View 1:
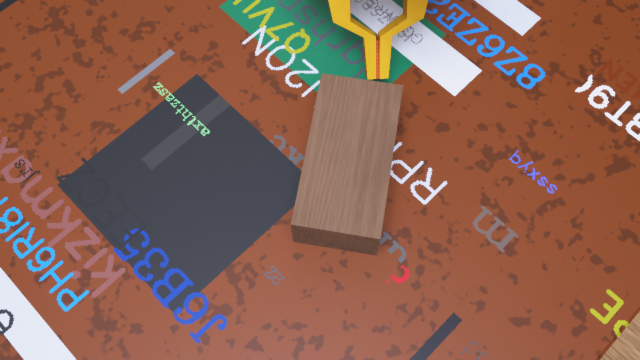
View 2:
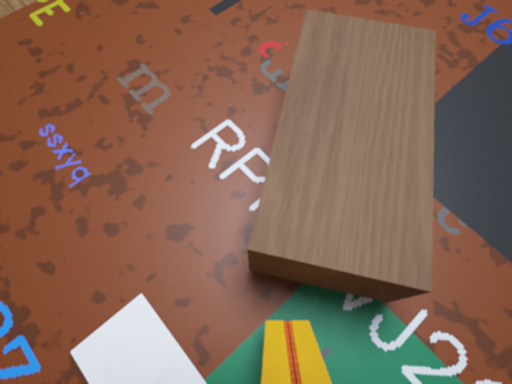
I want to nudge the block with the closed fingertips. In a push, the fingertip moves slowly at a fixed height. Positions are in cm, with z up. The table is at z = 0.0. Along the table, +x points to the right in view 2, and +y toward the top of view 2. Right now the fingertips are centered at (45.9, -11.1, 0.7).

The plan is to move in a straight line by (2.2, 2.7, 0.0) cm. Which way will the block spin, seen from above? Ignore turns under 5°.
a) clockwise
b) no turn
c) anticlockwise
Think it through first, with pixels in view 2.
The push goes from (286, 337) to (350, 249).
In view 2, it goes mostly up.
The center of mass is at (344, 146). Projected to the push's height, it's at (339, 158).
The push's line passes right of the center of mass.
Pushing up, right of the center of mass, turns it counterclockwise.
Answer: c
